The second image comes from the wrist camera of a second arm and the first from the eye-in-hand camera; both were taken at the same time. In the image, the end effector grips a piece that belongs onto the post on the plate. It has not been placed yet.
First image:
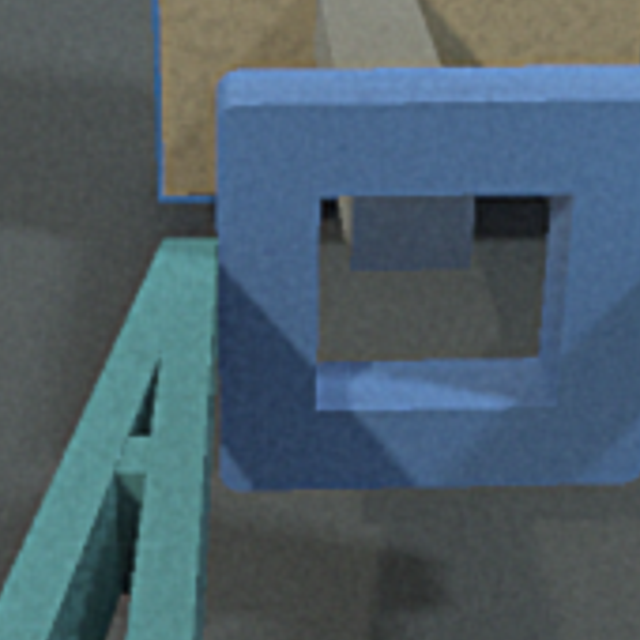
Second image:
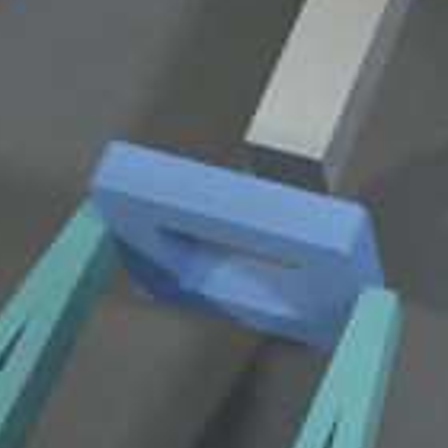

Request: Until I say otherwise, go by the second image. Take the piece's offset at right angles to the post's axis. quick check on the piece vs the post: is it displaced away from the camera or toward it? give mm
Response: toward the camera, 1.7 mm
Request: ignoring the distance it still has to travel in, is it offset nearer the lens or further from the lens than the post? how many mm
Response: nearer the lens, 1.7 mm
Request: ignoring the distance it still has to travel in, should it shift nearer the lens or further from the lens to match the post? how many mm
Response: further from the lens, 1.7 mm
